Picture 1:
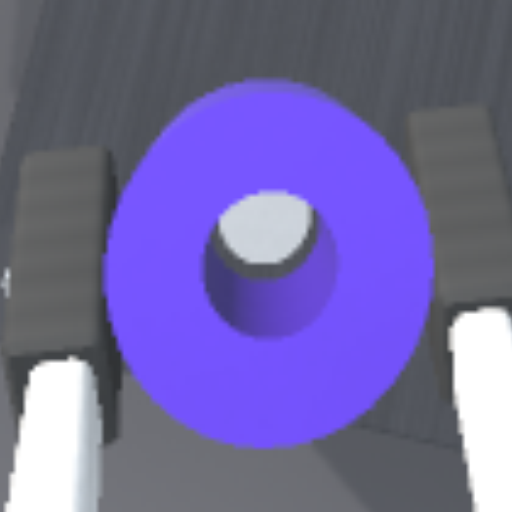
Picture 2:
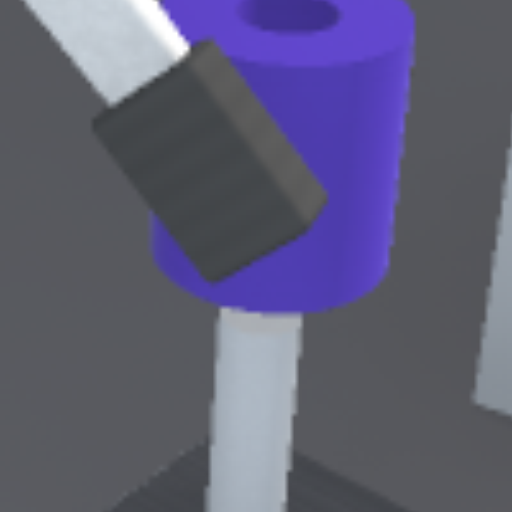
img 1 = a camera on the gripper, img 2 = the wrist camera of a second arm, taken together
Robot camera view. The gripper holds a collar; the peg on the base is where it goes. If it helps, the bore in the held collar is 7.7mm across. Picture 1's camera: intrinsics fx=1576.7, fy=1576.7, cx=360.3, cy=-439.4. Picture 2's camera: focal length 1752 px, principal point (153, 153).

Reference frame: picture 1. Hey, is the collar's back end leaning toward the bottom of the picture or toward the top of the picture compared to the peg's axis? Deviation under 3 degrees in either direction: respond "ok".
ok
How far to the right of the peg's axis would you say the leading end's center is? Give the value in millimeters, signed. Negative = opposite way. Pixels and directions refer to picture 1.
-0.1
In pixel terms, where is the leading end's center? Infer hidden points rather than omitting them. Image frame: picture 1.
(264, 220)
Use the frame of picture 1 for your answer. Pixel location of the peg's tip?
(264, 215)
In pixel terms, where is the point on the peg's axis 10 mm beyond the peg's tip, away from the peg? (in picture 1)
(266, 233)
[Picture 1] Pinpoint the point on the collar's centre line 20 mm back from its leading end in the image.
(270, 263)
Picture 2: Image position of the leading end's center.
(269, 251)
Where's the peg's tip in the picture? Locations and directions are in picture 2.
(260, 312)
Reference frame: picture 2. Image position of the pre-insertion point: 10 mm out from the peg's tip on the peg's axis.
(268, 204)
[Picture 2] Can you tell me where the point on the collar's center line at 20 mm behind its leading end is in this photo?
(287, 17)
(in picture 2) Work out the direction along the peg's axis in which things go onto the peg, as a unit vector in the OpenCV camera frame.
[-0.03, 0.88, 0.47]
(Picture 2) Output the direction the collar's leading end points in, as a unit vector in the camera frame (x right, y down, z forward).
[-0.03, 0.88, 0.47]
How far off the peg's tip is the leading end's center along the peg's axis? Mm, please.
5.8 mm
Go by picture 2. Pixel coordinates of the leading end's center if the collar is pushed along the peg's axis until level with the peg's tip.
(264, 313)
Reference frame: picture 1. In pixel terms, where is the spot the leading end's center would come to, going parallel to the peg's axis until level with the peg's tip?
(263, 210)
